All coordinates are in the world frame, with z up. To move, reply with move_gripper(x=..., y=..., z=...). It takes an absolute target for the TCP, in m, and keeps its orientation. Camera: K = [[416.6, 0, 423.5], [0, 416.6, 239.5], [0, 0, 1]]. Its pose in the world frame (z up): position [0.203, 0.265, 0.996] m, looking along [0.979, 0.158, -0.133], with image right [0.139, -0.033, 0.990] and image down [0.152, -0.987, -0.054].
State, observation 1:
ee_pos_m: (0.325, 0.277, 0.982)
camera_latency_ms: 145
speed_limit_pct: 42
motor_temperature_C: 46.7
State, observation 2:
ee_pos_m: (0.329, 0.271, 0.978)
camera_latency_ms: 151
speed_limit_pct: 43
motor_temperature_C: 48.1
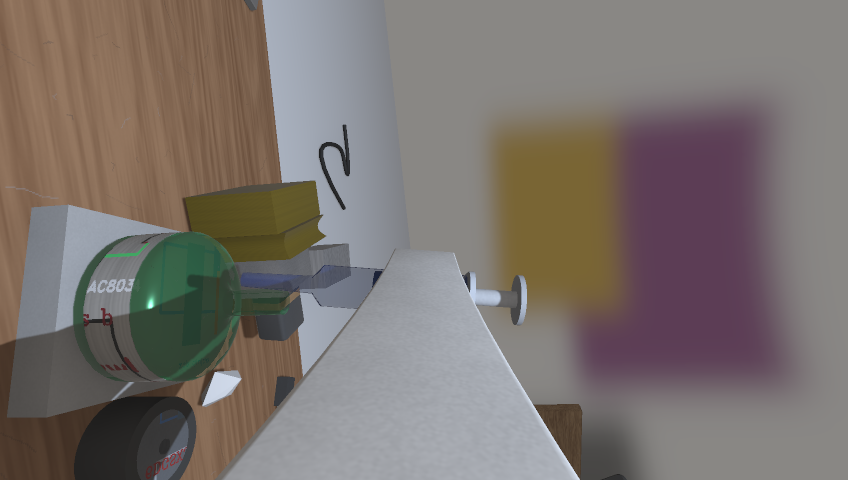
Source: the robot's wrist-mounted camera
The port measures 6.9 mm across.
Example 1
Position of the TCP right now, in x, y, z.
(0.329, 0.271, 0.978)
